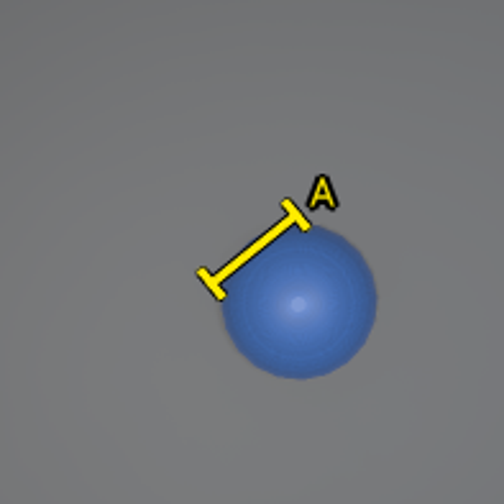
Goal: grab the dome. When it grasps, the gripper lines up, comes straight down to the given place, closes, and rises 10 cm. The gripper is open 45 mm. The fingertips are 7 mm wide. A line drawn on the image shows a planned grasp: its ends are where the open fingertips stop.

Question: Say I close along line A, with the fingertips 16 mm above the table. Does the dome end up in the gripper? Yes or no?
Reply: No
